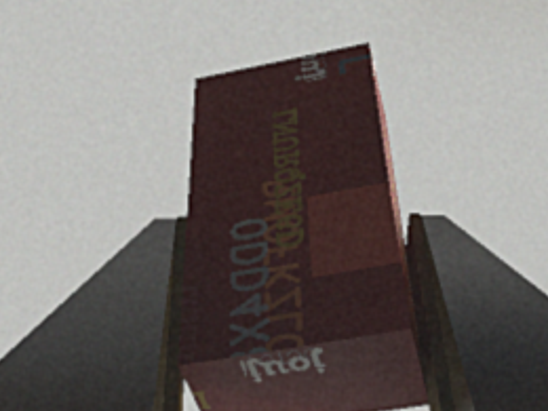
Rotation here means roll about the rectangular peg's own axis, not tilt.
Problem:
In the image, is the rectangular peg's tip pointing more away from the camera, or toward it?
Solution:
Away

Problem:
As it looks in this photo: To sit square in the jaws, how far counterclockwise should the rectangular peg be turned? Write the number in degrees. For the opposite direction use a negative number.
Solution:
-13

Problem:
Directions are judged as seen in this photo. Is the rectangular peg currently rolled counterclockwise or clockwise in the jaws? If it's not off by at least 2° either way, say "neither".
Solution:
Counterclockwise

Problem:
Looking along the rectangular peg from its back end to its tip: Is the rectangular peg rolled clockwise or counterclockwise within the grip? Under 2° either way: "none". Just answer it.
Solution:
Counterclockwise

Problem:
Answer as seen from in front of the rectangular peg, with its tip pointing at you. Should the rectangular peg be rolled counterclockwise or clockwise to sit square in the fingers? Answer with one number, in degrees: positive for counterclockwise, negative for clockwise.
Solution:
13
